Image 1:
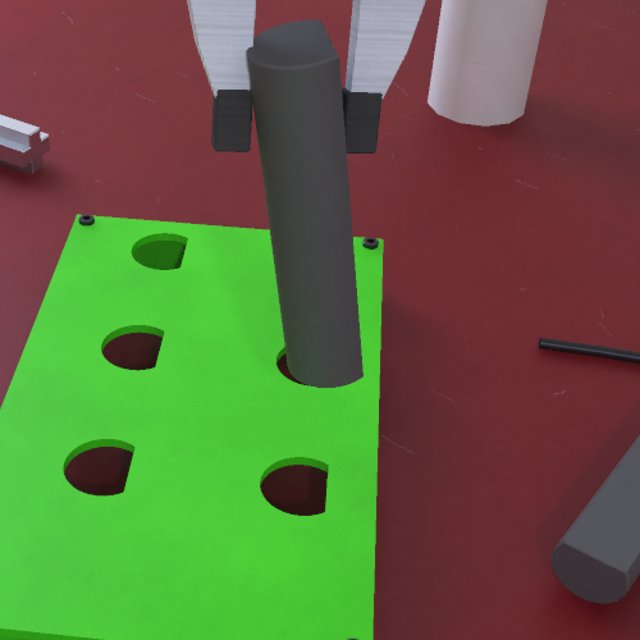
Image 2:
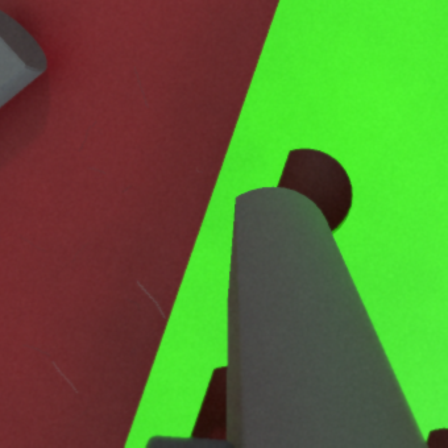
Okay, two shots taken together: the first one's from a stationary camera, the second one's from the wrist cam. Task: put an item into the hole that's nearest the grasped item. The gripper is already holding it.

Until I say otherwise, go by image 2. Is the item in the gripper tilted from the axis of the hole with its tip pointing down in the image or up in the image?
Up

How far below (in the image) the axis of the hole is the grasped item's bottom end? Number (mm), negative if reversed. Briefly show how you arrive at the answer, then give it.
Tip at [268, 247], hole at [304, 196]
Gap along the axis ≈ 54.6 mm
Pushed straight in, it lands at [288, 186]
Its miss has a component of 9.9 px up in the image
Scale that way ≈ 3.41 px/mm
Offset = 9.9 / 3.41 = 2.9 mm
Final answer: -2.9

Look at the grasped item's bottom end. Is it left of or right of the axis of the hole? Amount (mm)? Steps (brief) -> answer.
Tip at [268, 247], hole at [304, 196]
Gap along the axis ≈ 54.6 mm
Pushed straight in, it lands at [288, 186]
Its miss has a component of 15.4 px left
Scale that way ≈ 3.48 px/mm
Offset = 15.4 / 3.48 = 4.4 mm
Final answer: Left, 4.4 mm

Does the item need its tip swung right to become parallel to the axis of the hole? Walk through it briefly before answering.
Tip at [268, 247]
50 mm back along its center line: [288, 371]
If it were straight, that would be at [228, 365]
The difference has a component of 58.6 px right
At about 7.33 px/mm, that's 58.6 / 7.33 = 8.0 mm
Its rear end leans asin(8.0 / 50) = 9° that way, so its tip points left
Final answer: Yes

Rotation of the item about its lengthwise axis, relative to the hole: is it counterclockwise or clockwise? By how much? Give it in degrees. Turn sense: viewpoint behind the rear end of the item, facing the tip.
Counterclockwise, 14°

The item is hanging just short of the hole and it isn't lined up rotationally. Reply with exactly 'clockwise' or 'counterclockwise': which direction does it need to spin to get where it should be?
clockwise
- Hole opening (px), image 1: [301, 485]
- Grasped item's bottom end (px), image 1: [331, 361]
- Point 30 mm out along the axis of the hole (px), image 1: [308, 418]
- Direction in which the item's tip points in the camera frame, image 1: [0.14, 0.72, 0.68]
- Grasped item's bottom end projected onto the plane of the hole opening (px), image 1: [317, 489]

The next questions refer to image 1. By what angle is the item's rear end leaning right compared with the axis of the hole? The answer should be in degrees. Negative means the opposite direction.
-9

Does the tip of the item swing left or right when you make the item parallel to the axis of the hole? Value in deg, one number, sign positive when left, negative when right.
9
